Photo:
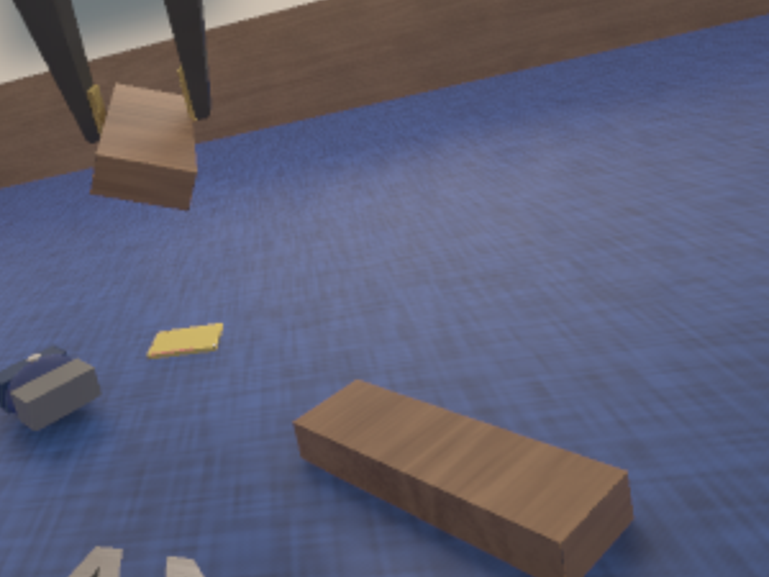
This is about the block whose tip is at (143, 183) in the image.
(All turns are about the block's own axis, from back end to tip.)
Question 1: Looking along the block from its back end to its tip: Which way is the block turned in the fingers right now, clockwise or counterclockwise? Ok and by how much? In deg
25.2 deg counterclockwise
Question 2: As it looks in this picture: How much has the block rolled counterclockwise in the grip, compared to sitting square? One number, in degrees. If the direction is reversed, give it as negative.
-25.2
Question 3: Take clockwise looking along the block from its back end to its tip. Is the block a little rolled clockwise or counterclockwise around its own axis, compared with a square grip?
counterclockwise
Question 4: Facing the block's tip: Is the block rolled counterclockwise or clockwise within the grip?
clockwise
